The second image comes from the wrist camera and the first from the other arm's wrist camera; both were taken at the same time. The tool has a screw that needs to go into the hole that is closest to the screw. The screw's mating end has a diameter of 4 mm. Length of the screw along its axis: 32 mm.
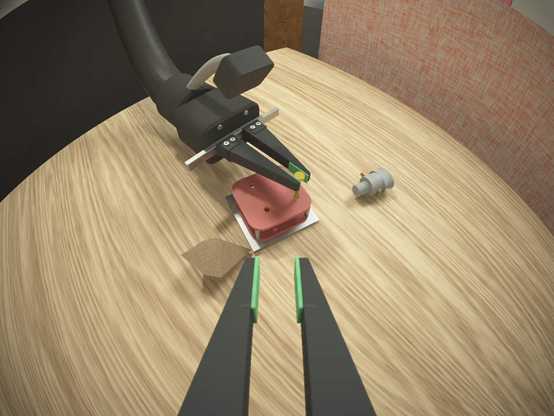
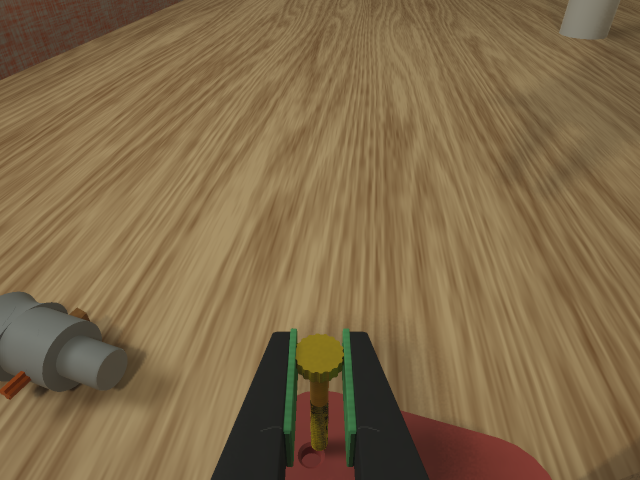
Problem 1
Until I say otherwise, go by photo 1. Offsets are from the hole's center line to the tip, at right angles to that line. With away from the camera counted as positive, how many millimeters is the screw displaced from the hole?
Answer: -2 mm

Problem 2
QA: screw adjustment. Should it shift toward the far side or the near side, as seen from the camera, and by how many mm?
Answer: Far side, 2 mm
